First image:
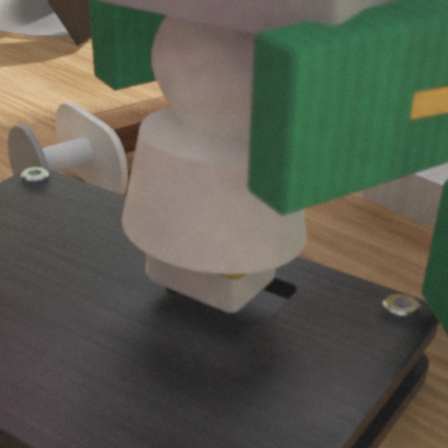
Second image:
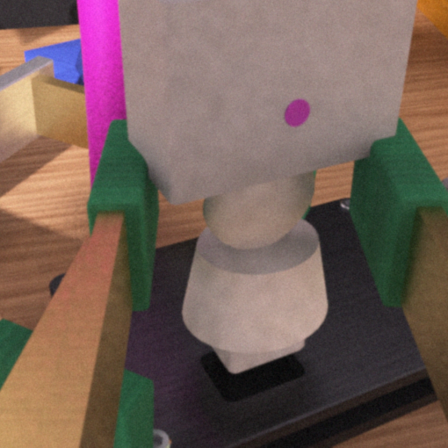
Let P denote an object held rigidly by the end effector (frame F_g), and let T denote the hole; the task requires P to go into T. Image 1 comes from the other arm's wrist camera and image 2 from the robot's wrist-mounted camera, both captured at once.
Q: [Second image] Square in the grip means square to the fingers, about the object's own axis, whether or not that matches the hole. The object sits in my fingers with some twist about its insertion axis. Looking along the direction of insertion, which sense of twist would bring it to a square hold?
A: Clockwise

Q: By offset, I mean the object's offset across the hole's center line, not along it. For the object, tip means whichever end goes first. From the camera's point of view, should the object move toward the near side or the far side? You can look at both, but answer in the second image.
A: Toward the near side.

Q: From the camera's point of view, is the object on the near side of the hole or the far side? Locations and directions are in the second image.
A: The far side.
